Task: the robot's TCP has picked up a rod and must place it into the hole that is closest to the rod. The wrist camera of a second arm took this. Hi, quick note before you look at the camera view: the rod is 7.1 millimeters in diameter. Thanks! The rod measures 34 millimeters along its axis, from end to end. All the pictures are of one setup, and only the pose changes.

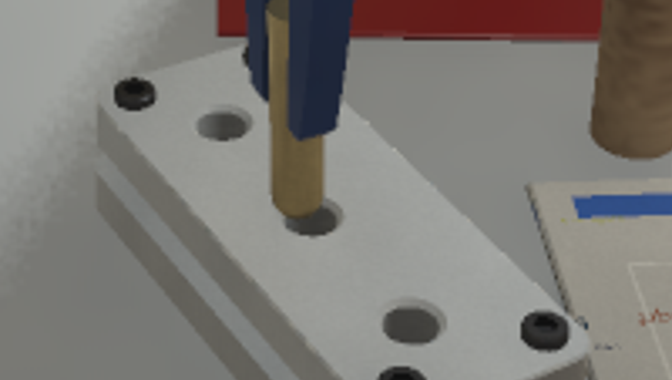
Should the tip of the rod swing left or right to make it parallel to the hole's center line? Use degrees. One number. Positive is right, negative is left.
-3
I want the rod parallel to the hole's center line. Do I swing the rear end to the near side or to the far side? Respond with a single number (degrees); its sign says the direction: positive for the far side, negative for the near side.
2

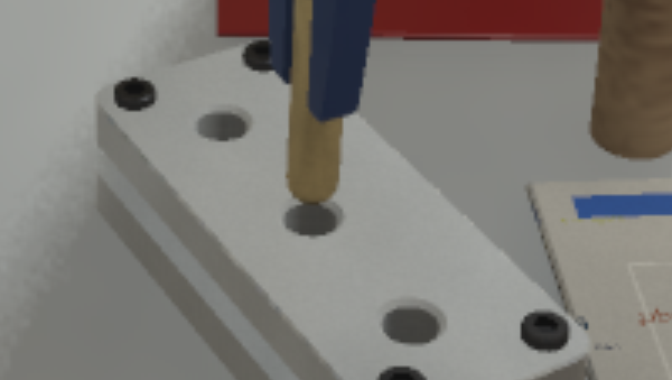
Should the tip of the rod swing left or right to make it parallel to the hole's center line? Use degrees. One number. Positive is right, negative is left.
0
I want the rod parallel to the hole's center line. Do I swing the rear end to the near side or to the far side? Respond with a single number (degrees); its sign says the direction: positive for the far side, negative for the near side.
0

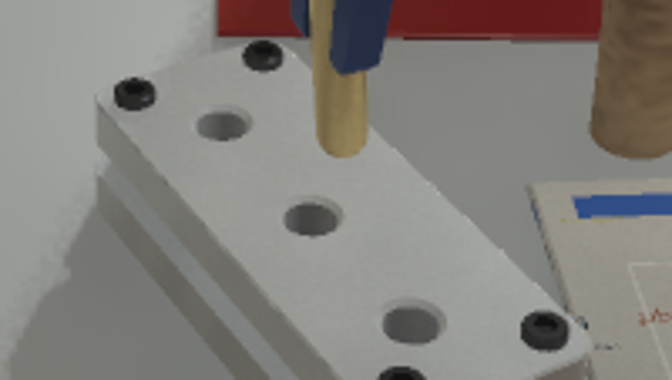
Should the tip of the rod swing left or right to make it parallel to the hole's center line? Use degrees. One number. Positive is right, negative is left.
-5
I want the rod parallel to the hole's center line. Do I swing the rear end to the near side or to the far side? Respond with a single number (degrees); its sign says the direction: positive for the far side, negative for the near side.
2

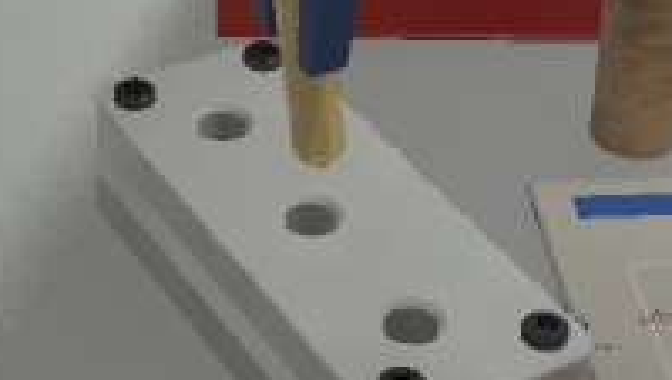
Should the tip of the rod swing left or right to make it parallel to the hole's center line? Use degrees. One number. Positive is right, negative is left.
-9
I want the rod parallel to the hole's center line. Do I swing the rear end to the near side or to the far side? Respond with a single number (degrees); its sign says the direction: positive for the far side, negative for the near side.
-4
